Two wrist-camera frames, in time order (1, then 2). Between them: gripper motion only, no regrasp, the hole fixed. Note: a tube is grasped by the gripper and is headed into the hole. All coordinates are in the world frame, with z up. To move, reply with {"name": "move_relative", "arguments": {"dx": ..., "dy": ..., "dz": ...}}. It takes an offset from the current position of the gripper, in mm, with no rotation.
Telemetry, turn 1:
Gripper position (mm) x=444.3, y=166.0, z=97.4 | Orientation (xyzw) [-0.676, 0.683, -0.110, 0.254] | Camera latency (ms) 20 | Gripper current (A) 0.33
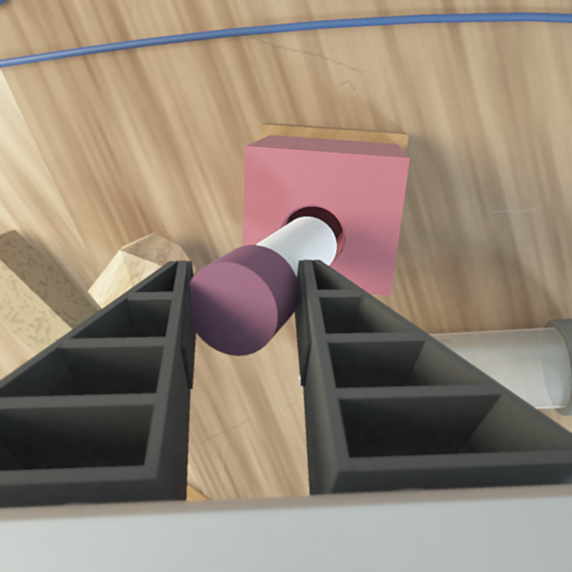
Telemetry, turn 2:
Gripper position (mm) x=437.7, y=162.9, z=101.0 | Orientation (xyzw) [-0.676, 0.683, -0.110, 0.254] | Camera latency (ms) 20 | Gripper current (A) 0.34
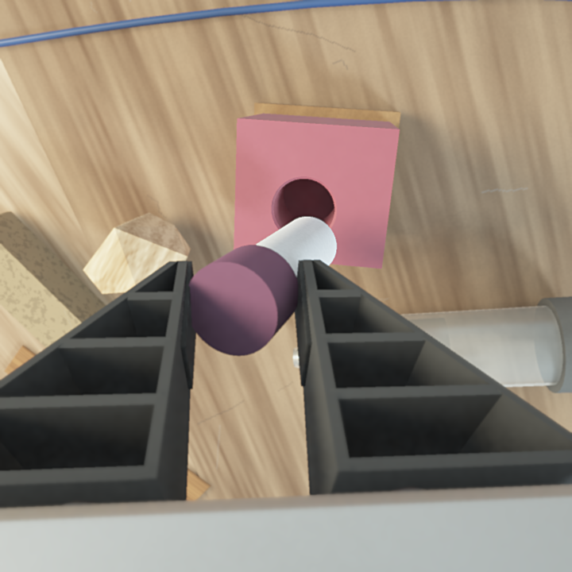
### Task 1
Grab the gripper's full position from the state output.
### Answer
x=437.7, y=162.9, z=101.0
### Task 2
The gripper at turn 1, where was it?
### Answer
x=444.3, y=166.0, z=97.4
